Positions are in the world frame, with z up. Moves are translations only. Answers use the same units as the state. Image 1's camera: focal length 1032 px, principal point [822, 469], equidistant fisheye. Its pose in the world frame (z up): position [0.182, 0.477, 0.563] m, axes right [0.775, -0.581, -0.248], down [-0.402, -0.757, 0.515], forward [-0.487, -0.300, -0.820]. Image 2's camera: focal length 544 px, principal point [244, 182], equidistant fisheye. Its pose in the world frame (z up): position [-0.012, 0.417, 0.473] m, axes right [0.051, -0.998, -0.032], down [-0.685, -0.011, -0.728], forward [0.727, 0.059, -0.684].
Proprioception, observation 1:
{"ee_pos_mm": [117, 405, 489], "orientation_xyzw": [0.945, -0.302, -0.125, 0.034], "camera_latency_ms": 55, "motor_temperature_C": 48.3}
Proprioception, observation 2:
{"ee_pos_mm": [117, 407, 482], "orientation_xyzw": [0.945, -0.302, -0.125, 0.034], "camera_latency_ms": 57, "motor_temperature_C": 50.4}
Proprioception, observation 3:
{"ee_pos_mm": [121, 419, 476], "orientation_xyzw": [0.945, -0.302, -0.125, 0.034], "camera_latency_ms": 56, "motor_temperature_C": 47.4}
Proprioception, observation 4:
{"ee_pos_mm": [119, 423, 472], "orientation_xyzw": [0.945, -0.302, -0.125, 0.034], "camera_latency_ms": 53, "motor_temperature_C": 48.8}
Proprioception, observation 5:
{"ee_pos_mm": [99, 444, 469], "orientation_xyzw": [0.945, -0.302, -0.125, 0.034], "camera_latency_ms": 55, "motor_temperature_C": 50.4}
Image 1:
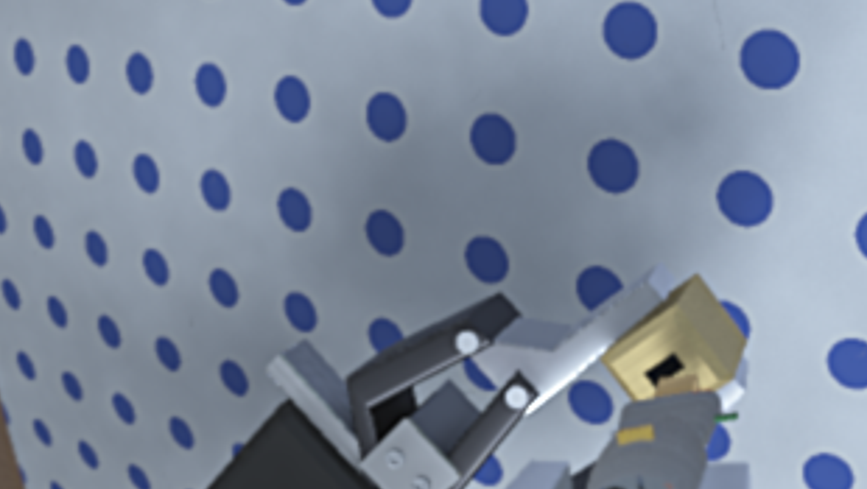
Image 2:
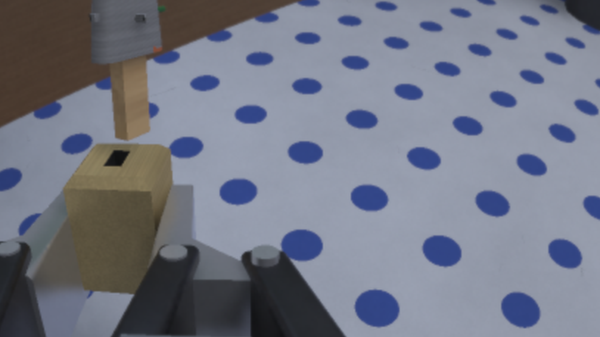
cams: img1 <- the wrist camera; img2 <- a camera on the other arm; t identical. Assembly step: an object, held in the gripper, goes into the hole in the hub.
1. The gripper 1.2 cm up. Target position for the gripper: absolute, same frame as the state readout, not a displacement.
[99, 444, 481]
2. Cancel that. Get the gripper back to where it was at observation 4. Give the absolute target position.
[119, 423, 472]
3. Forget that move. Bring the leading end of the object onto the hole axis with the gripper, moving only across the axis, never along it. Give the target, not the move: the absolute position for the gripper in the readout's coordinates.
[97, 447, 470]
